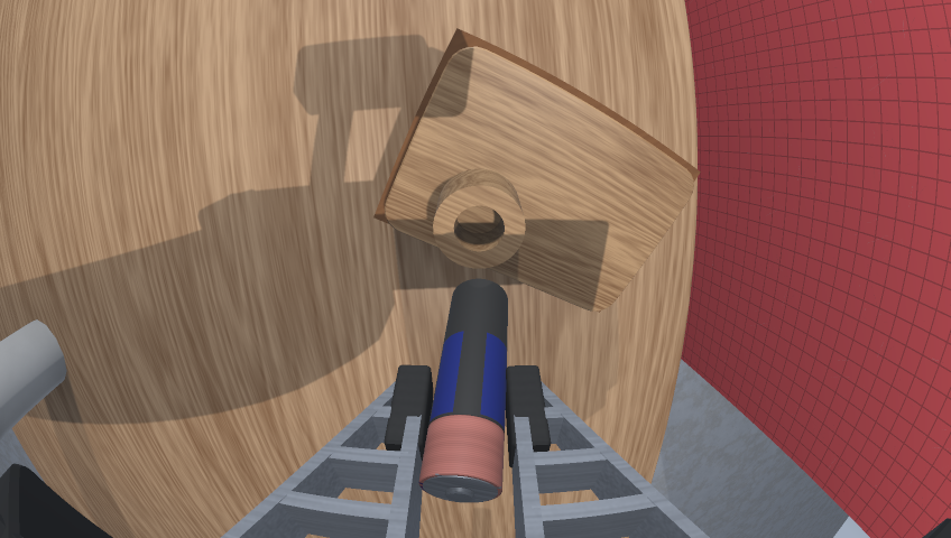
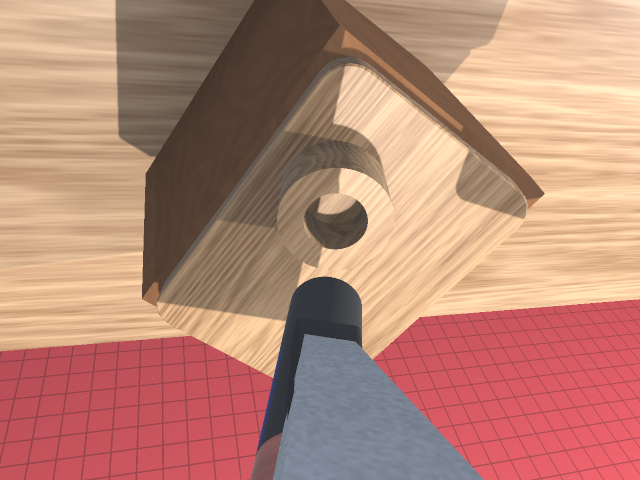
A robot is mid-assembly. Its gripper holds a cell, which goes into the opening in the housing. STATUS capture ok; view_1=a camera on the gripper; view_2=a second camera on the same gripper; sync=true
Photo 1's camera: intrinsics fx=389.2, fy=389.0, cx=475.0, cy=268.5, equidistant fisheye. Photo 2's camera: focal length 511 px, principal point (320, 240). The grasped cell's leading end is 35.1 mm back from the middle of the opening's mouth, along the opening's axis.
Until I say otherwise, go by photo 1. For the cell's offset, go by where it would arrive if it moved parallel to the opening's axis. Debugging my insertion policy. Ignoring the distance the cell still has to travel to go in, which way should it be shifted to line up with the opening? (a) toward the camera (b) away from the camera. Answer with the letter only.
a

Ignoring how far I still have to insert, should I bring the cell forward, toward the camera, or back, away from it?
I should bring it forward.

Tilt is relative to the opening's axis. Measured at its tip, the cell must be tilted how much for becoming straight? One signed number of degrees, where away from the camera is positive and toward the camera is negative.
+5.1°

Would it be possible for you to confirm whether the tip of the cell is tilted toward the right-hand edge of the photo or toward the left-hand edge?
It is tilted toward the right-hand edge.

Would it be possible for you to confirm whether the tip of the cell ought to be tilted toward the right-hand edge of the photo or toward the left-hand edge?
It ought to be tilted toward the left-hand edge.
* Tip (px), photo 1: (480, 299)
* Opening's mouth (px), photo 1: (479, 229)
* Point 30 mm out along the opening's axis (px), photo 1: (480, 279)
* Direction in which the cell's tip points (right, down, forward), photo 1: [0.08, -0.60, 0.80]
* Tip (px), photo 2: (326, 306)
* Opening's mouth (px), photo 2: (335, 222)
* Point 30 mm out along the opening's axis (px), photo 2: (339, 293)
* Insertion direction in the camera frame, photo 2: [0.00, -0.52, 0.85]
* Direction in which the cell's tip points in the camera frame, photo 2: [0.07, -0.44, 0.89]
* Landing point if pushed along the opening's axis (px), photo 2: (324, 220)
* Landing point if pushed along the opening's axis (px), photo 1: (479, 237)

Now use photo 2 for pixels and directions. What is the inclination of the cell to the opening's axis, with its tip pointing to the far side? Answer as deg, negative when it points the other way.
5.4

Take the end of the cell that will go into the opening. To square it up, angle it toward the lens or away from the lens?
Toward the lens

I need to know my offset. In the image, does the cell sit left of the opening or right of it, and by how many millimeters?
Left of it, 2.8 mm

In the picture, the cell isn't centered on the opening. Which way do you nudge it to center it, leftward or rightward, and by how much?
Rightward, 2.8 mm
